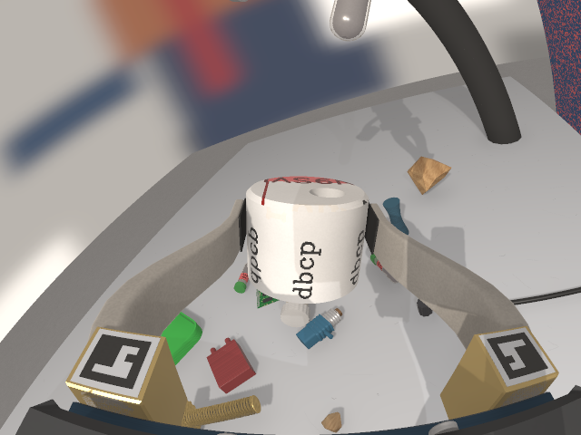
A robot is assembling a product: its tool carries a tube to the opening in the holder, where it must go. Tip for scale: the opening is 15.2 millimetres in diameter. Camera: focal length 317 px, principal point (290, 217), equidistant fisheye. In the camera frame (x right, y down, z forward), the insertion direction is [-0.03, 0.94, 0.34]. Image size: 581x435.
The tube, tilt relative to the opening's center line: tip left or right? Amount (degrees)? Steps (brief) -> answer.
Tip at (344, 38)
10 mm back along its center line: (349, 18)
If it were straight, that would be at (345, 14)
The difference has a component of 4.1 px right
At about 2.57 px/mm, that's 4.1 / 2.57 = 1.6 mm
Its back end leans asin(1.6 / 10) = 9° that way, so its tip points left
=> left, 9°
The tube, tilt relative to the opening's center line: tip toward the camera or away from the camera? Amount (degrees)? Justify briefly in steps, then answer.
If it were straight, the tube would be seen about 103° from end-on
It's seen about 120° from end-on
Its back end leans 120 - 103 = 17° away from the camera, so its tip points toward the camera
=> toward, 17°
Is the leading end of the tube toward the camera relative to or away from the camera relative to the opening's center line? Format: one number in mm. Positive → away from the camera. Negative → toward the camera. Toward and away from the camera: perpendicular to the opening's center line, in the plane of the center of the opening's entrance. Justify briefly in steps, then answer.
Tip at (344, 38), opening at (327, 192)
Gap along the axis ≈ 63.2 mm
Pushed straight in, it lands at (336, 195)
Its miss has a component of 1.9 px toward the camera
Scale that way ≈ 0.62 px/mm
Offset = 1.9 / 0.62 = 3.1 mm
=> -3.1
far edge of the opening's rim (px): (327, 188)
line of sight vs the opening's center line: 75°
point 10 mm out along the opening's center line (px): (328, 169)
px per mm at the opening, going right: 2.4
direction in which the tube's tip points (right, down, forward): [-0.23, 0.97, 0.07]
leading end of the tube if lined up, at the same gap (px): (334, 39)
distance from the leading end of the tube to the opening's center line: 5.0 mm
